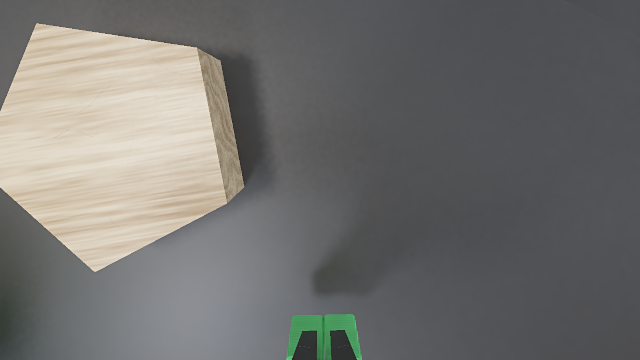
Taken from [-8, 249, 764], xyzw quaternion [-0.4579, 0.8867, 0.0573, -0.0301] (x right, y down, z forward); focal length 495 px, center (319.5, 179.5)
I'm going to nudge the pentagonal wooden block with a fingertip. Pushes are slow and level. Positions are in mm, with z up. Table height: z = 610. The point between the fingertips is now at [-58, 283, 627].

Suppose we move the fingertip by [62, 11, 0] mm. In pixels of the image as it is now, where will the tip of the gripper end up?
[163, 177]

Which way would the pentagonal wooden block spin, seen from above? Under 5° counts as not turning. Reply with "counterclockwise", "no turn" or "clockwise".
no turn

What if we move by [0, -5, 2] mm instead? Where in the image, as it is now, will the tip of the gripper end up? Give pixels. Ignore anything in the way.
[338, 320]

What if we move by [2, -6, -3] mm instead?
[336, 305]
